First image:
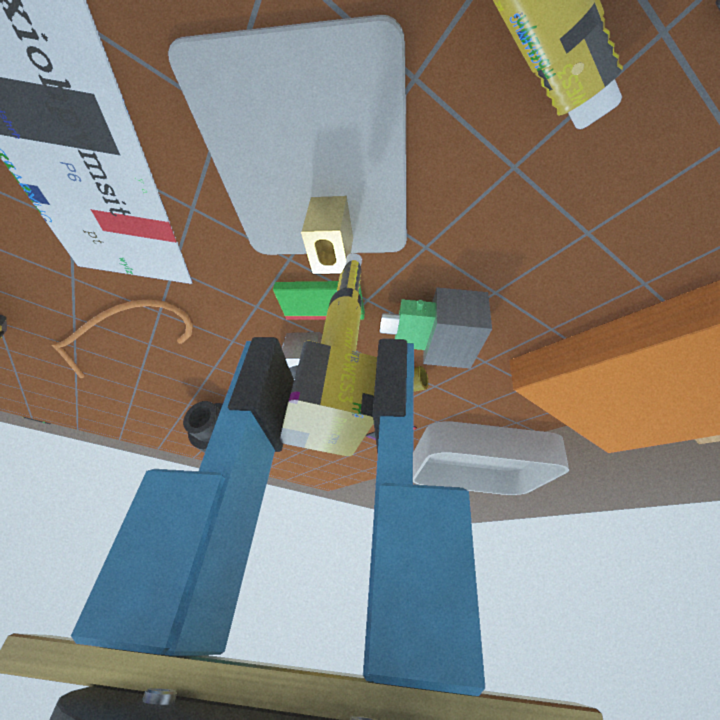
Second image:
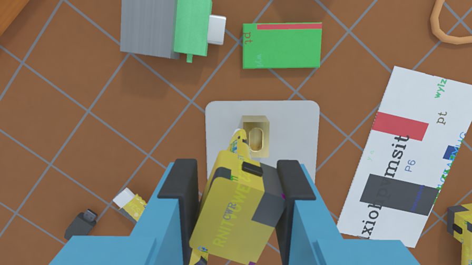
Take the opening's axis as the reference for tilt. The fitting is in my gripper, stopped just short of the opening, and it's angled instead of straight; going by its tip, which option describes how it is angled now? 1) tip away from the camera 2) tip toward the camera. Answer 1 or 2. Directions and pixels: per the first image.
1
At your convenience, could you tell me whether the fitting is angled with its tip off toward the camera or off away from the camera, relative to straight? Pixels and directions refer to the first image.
Away
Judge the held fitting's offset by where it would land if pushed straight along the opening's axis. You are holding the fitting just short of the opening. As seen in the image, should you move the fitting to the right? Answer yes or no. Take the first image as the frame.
No
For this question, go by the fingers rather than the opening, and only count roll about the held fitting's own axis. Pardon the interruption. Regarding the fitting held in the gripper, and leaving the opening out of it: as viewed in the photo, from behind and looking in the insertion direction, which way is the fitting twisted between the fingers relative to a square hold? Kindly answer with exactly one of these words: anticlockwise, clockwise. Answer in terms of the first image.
clockwise
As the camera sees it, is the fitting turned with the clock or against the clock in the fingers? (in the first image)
with
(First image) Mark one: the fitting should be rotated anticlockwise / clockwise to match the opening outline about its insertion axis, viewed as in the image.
anticlockwise
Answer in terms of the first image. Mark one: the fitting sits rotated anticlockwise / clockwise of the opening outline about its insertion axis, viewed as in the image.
clockwise
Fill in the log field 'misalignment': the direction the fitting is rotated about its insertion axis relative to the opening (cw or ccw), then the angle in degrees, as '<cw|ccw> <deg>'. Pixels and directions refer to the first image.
cw 21.1
